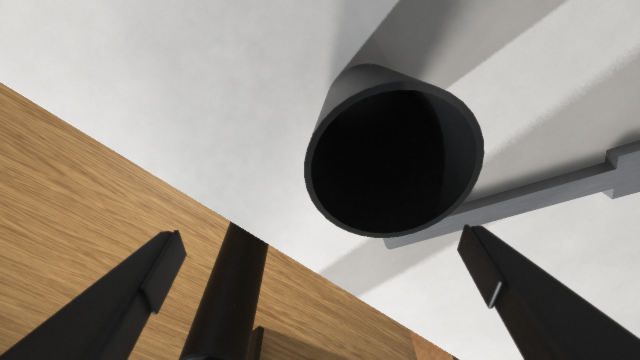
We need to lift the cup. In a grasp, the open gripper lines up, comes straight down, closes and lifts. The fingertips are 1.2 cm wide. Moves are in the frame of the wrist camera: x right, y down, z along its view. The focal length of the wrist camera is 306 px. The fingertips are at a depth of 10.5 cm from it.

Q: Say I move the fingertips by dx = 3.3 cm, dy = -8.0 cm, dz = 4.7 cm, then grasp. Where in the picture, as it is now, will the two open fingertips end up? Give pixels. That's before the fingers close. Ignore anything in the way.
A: (291, 62) and (482, 59)

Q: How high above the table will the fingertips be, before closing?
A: 7.2 cm

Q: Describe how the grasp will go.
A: It slips out as the fingers close.

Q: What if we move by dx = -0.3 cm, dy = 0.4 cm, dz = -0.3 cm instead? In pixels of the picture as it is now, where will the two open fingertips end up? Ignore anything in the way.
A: (170, 255) and (456, 250)

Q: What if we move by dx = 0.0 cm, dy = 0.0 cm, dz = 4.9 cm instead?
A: (226, 222) and (415, 219)

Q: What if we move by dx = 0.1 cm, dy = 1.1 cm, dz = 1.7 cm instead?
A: (204, 260) and (442, 256)

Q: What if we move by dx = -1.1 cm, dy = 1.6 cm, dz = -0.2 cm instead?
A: (149, 290) and (430, 285)

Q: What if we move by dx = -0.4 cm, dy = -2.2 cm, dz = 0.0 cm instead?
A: (172, 176) and (449, 171)

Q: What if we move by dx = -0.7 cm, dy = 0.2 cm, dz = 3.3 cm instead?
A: (201, 230) and (412, 227)
